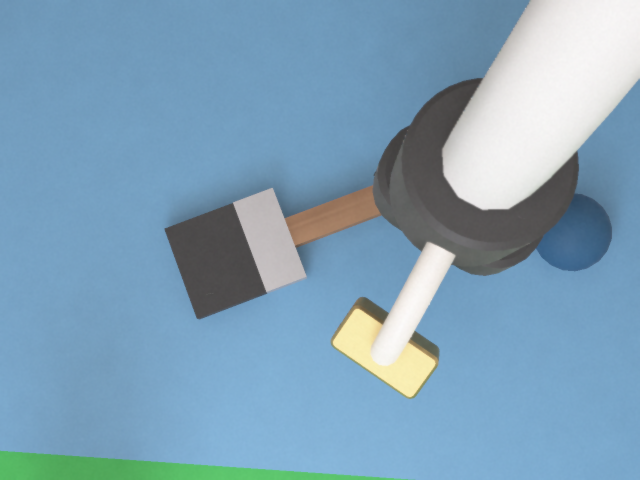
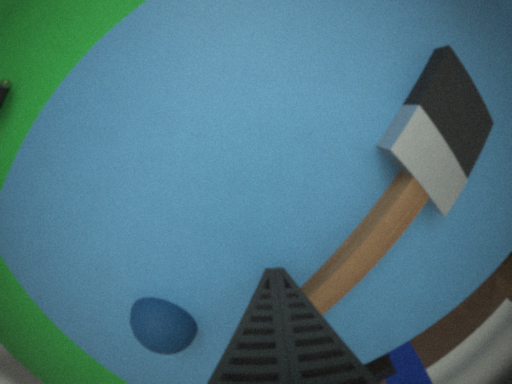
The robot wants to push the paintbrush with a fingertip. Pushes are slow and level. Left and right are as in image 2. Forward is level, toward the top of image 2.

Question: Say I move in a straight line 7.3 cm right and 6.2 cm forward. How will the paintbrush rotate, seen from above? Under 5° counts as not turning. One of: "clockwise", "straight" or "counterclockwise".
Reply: straight

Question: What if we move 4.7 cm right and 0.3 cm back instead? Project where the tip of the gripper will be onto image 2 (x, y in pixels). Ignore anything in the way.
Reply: (356, 272)
